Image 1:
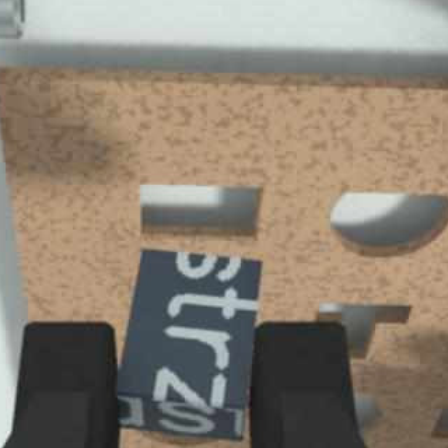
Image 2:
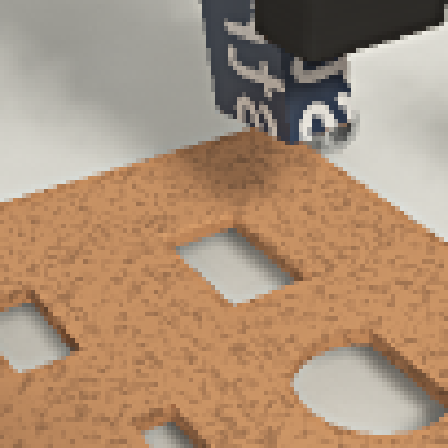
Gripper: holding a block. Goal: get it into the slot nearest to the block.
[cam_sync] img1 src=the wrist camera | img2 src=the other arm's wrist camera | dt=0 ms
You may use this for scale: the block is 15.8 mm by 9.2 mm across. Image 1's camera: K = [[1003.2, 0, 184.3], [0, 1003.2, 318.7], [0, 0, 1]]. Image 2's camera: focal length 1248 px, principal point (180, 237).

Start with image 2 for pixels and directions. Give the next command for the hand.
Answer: Tilt the block's tail end 8 deg right and 4 deg closer to the camera, pivoting on its leading end. Shift the block 6.0 mm left and 4.0 mm closer to the camera. Then push it straight in.
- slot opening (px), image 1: (198, 213)
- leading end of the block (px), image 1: (202, 272)
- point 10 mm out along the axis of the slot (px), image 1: (199, 264)
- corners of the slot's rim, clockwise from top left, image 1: (140, 187), (259, 189), (253, 239), (140, 236)
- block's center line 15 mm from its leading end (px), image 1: (187, 368)
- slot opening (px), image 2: (233, 255)
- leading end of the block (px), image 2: (283, 117)
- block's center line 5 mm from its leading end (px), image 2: (278, 79)
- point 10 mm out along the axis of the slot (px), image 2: (233, 187)
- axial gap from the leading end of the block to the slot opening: 17.6 mm
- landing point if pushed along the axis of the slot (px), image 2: (280, 239)
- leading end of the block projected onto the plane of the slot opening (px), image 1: (200, 179)
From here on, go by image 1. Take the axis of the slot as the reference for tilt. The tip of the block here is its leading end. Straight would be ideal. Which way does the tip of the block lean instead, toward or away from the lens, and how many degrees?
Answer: Toward the lens, 4°
